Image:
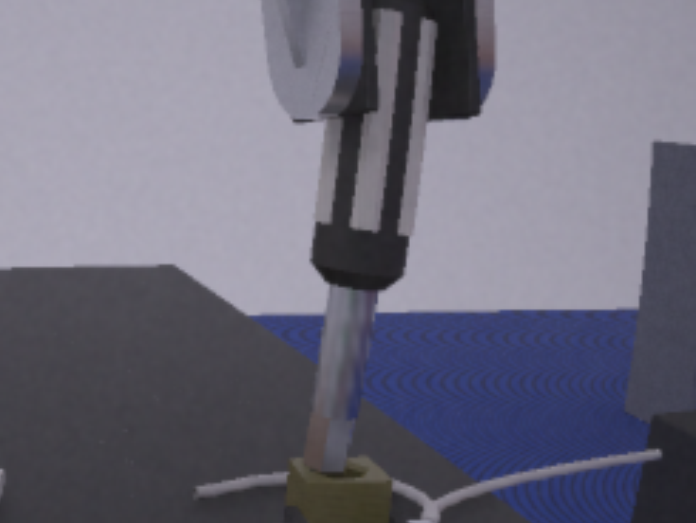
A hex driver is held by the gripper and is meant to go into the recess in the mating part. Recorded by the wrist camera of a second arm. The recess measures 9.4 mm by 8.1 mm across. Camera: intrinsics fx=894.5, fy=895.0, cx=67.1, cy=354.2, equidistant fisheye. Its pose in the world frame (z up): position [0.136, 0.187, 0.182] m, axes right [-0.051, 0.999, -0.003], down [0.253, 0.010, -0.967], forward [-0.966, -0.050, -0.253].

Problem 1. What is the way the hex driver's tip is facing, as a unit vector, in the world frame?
[0.03, -0.10, -0.99]

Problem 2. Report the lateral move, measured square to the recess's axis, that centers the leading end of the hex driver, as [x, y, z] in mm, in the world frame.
[-0.1, 2.9, 0.0]

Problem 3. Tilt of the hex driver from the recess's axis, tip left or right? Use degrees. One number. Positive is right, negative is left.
-5.9

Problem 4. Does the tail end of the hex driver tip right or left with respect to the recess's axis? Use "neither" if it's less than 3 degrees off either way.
right

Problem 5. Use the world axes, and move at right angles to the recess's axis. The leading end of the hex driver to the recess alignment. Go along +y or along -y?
+y

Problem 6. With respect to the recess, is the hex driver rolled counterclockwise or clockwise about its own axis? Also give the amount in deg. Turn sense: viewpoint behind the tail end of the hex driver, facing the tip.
Hard to tell from this view: somewhere between 1.0 degrees clockwise and 27.0 degrees counterclockwise. A closer look or another angle would help.

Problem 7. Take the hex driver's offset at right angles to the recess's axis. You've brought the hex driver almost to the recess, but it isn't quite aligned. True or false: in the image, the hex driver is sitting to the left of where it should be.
True

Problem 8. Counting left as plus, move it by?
-2.8 mm

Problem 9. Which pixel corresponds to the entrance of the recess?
(339, 469)

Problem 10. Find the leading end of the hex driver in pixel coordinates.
(323, 467)

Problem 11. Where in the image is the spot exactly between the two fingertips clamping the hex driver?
(384, 118)

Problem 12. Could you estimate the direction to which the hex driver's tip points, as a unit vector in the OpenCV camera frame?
[-0.10, 0.97, 0.23]

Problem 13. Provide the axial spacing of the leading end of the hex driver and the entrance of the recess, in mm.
0.5

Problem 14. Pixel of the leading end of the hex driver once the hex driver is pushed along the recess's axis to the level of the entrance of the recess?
(323, 469)
